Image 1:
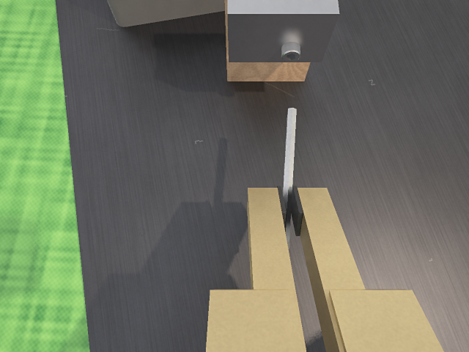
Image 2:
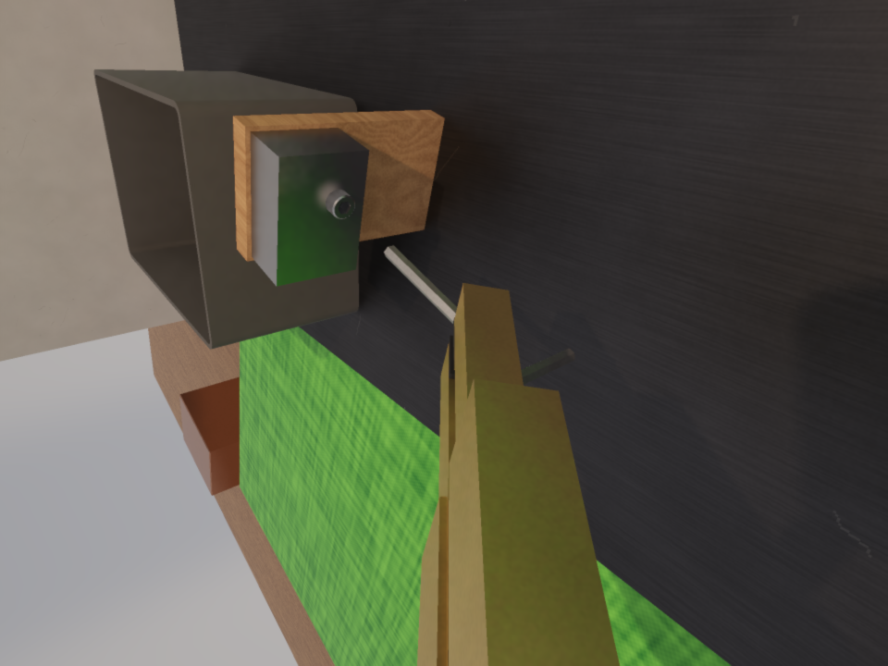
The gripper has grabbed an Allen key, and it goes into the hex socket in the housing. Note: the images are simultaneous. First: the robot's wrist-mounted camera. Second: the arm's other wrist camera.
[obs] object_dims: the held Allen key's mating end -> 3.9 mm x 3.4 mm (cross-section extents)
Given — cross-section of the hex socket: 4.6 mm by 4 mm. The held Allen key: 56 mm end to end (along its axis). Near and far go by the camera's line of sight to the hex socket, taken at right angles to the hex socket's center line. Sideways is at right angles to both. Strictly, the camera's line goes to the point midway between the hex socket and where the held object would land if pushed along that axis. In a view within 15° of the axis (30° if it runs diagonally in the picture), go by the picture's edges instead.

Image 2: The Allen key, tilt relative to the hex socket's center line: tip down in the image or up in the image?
Up

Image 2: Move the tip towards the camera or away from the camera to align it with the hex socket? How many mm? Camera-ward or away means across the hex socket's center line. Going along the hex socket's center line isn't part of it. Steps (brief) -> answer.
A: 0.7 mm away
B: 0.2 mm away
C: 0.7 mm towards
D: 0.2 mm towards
Image 2: tip at (389, 250), hex socket at (344, 207)
Image 1: tip at (292, 109), hex socket at (291, 57)
Let g be the gap along the axis, d the offset away from image 2's camera, and s the offset downward in image 2
s ≈ 0.7 mm
In image 2 it looks 16.7 mm out along the axis: 0.64 g + 0.77 d = 16.7
In image 1 it looks -1.0 mm across the axis (right is positive): -0.8 d - 0.6 s = -1.0
Solving: g = 25.2 mm, d = 0.7 mm
Final answer: C

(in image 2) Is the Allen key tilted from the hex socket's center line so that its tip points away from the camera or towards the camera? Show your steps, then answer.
Tip at (389, 250)
50 mm back along its center line: (506, 366)
If it were straight, that would be at (506, 354)
The difference has a component of 9.7 px away from the camera
At about 2.03 px/mm, that's 9.7 / 2.03 = 4.8 mm
Its tail end leans asin(4.8 / 50) = 6° that way, so its tip points towards the camera
Final answer: Towards

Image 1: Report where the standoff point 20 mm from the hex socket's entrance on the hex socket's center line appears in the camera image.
(293, 98)

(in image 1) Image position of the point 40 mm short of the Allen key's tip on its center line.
(286, 206)

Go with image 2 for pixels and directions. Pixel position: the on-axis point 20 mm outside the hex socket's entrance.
(379, 238)

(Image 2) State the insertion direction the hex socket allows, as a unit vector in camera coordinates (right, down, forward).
[-0.60, -0.56, 0.57]

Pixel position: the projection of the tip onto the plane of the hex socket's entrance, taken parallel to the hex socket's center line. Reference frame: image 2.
(344, 210)

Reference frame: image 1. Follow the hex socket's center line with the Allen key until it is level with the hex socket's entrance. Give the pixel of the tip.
(288, 57)
